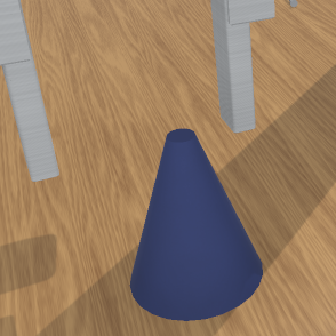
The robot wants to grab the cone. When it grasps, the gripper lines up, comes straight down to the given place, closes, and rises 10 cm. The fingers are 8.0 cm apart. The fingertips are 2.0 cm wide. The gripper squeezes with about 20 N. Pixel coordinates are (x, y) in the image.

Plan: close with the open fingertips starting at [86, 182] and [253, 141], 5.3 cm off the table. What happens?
It slips out as the fingers close.
